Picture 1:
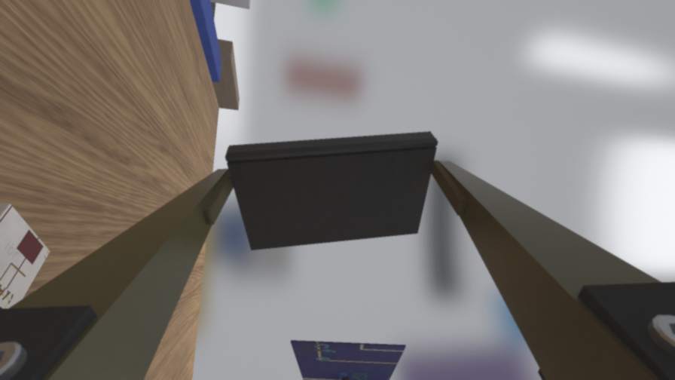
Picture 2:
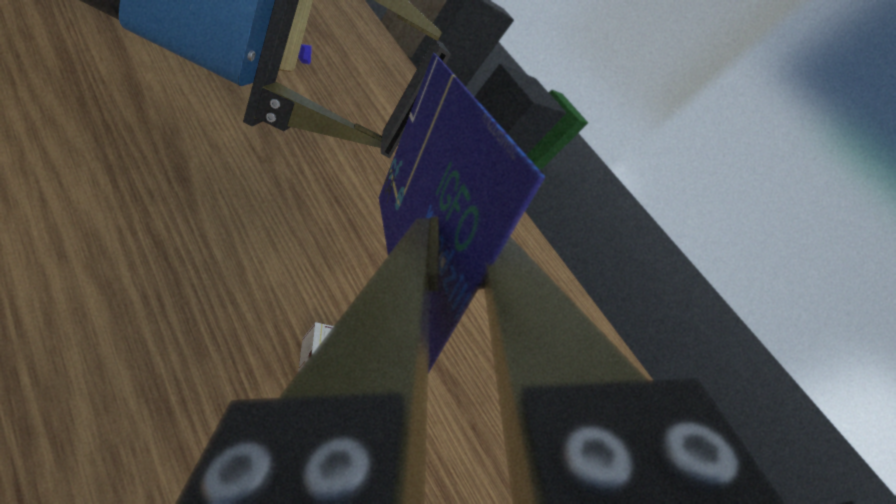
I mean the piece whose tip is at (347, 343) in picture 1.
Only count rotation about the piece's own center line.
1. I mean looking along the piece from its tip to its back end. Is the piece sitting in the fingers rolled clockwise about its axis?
no

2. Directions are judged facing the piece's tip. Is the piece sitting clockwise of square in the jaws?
no
